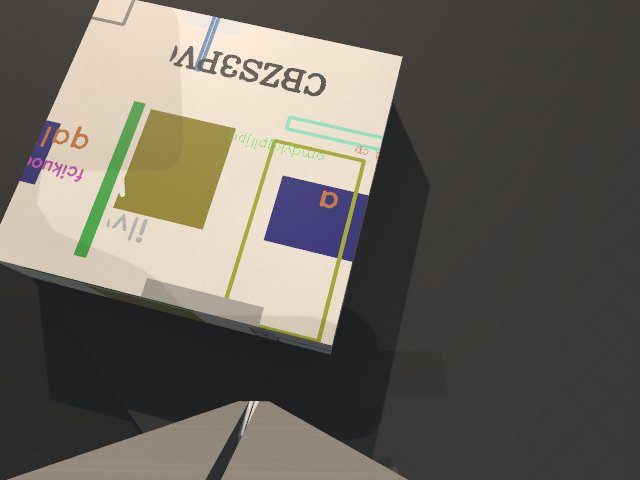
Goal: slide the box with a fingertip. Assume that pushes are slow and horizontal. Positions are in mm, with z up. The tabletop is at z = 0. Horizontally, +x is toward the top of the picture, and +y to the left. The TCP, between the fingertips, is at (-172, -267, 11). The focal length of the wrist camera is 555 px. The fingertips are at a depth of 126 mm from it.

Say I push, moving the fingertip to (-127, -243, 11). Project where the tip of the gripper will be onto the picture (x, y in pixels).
(162, 238)

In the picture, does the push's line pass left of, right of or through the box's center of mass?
Left of it

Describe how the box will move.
It slides, and turns clockwise by about 10° (seen from above).
